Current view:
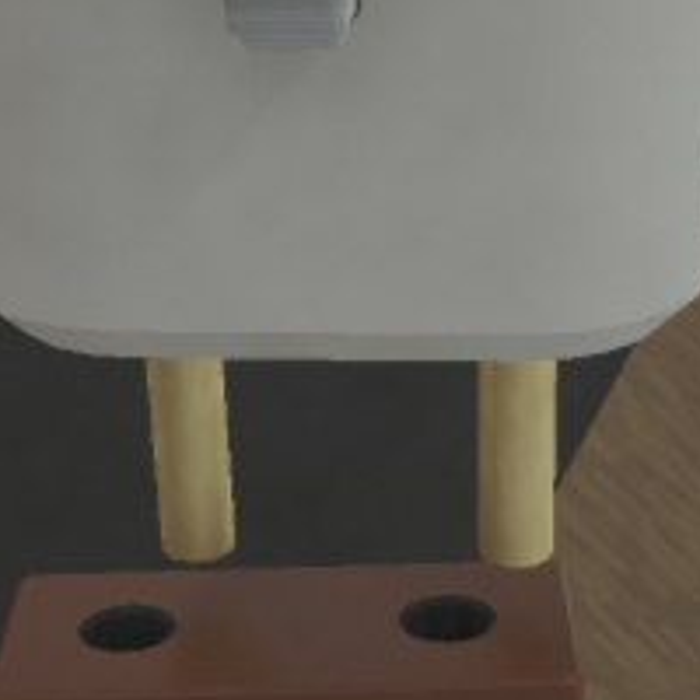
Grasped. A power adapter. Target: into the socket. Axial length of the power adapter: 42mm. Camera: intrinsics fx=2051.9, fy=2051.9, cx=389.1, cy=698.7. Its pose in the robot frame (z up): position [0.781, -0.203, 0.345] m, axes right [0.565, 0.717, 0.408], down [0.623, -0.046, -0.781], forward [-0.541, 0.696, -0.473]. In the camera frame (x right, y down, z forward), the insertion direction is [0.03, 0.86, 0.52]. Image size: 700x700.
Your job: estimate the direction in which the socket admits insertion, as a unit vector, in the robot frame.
[0.27, 0.34, -0.90]

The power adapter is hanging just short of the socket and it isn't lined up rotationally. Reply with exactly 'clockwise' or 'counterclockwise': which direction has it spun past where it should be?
clockwise

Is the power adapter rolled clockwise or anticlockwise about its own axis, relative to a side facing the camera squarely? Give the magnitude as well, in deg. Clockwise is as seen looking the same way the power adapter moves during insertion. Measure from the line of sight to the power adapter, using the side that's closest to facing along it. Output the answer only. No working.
clockwise, 7°

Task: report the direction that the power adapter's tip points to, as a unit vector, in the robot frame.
[0.27, 0.34, -0.90]

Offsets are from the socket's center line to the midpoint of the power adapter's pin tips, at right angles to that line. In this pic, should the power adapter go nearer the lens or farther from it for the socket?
Nearer

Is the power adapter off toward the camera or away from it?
away

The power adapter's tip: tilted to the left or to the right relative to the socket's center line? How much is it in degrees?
0°

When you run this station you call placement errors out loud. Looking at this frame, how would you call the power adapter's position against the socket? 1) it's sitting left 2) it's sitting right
2

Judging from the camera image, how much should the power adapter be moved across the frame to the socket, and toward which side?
4 mm toward the left

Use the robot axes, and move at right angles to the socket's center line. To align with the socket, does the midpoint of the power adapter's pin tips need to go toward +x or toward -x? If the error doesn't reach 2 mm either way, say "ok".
ok

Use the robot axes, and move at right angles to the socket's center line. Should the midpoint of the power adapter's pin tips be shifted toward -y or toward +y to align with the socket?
-y

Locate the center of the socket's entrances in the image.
(287, 623)

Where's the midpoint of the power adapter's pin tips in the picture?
(356, 554)

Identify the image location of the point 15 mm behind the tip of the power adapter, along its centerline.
(347, 315)

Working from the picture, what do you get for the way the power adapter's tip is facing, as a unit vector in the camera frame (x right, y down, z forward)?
[0.02, 0.86, 0.52]

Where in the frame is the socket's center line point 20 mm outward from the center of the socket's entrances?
(267, 301)

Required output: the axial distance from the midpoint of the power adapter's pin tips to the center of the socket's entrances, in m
0.003 m

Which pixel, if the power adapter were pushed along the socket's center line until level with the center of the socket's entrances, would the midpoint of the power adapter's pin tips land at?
(357, 597)

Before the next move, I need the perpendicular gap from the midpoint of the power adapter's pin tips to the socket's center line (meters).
0.005 m
